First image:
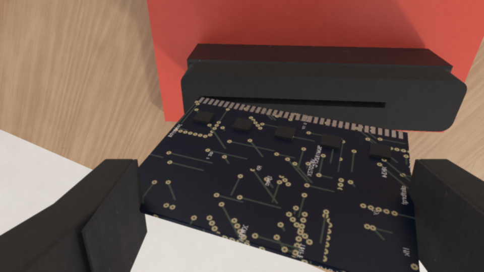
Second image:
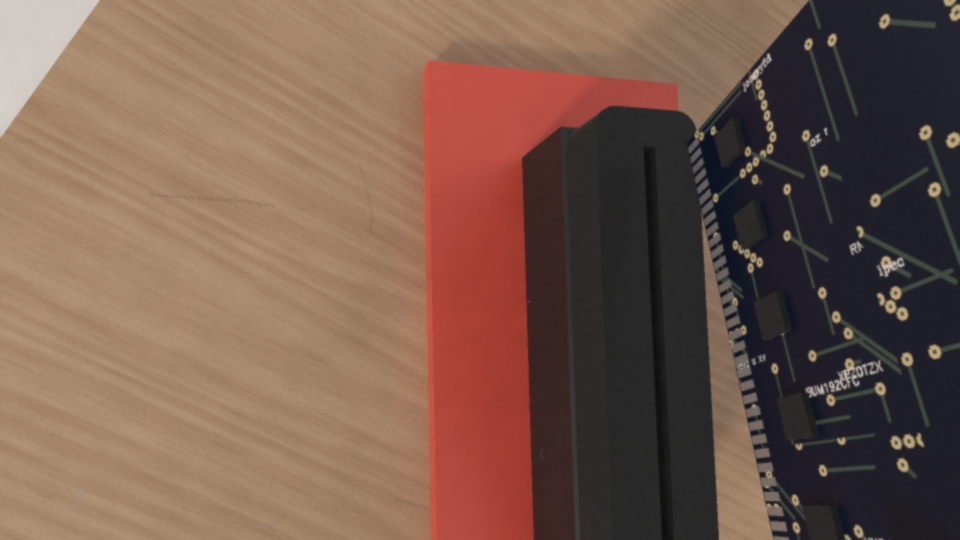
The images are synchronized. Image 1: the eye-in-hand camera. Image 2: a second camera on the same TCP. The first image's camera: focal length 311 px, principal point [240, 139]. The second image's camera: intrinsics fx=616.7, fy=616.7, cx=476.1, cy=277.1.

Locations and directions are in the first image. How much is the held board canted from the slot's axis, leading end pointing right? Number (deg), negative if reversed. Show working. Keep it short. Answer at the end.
Leading end at [293, 114]
50 mm back along its center line: [247, 232]
If it were straight, that would be at [307, 226]
The difference has a component of 62.3 px left
At about 4.54 px/mm, that's 62.3 / 4.54 = 13.7 mm
Its rear end leans asin(13.7 / 50) = 16° that way, so its leading end points right
Answer: 16

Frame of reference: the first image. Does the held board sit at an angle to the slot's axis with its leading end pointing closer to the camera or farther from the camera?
closer

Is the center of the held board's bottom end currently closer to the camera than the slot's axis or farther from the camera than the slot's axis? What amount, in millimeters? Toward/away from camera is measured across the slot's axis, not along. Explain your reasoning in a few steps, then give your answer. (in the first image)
The first image: leading end at [293, 114], slot at [290, 101]
The second image: leading end at [733, 338], slot at [658, 339]
Let g be the gap along the axis, d the offset away from the first image's camera, and s the offset to the right in the first image
s ≈ 0.5 mm
In the first image it looks 4.4 mm out along the axis: 0.44 g + 0.9 d = 4.4
In the second image it looks 11.5 mm out along the axis: 0.53 g - 0.82 d + 0.2 s = 11.5
Solving: g = 16.6 mm, d = -3.2 mm
Answer: closer, 3.2 mm

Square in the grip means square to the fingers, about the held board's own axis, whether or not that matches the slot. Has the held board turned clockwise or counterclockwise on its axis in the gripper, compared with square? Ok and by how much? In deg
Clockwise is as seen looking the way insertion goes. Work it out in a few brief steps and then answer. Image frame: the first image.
Across its leading end, its midline runs from [203, 98] to [401, 133]
Square in the fingers, that would run from [203, 96] to [400, 135]
So it's rolled about 2° counterclockwise
Answer: counterclockwise, 2°

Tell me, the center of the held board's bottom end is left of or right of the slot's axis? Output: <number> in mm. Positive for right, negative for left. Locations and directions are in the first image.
0.5
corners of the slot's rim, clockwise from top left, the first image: [201, 95], [384, 102], [382, 108], [202, 101]
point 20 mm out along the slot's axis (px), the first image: [294, 127]
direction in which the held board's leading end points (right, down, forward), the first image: [0.34, -0.60, 0.72]
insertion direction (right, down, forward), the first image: [0.08, -0.54, 0.84]
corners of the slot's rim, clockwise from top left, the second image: [643, 149], [655, 150], [674, 537], [661, 538]
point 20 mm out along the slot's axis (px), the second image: [730, 340]
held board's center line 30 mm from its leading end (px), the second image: [871, 274]
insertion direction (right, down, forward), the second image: [-0.27, 0.08, 0.96]
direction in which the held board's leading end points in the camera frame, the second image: [-0.14, 0.34, 0.93]
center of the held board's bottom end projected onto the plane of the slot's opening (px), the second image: [673, 337]
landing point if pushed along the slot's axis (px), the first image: [291, 94]
